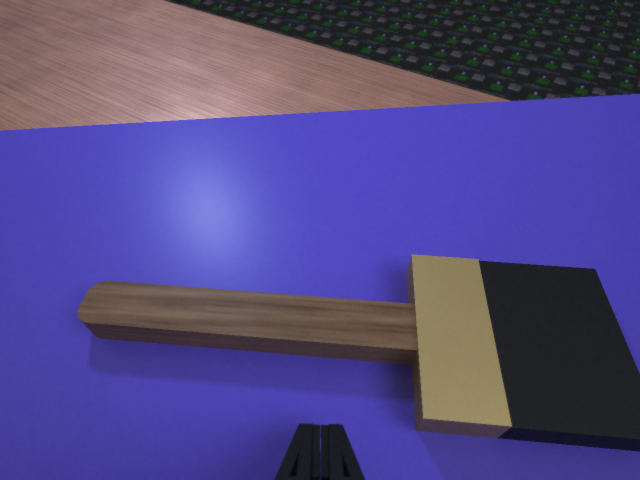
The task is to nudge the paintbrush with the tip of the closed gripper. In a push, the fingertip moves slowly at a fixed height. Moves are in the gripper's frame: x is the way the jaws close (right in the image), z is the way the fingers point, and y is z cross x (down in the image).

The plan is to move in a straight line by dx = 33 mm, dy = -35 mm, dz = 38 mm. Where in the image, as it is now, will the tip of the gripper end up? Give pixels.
[407, 297]

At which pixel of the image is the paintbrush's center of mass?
[415, 334]

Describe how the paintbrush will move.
It slides, and turns clockwise by about 10° (seen from above).
